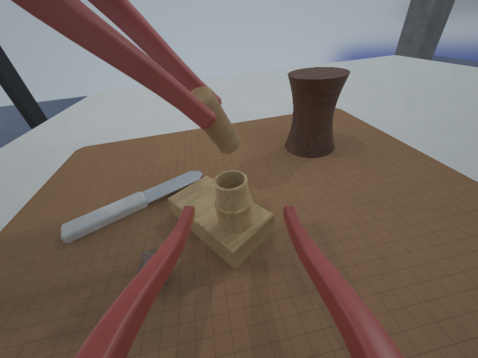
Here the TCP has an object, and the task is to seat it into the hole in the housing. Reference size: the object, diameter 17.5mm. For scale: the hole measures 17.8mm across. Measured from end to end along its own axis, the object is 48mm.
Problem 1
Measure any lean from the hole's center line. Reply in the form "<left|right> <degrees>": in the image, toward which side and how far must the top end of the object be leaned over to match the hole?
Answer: right 18
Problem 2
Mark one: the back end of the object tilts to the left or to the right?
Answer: left
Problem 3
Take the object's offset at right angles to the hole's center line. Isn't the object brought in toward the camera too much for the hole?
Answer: No
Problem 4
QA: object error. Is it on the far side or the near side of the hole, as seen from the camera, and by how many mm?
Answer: Far side, 36 mm
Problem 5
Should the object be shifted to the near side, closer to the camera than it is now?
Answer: Yes
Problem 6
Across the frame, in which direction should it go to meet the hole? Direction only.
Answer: left
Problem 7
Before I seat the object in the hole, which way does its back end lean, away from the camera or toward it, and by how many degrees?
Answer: Toward the camera, by 24 degrees.
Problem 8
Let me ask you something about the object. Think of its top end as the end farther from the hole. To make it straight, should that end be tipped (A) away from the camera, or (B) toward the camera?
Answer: A
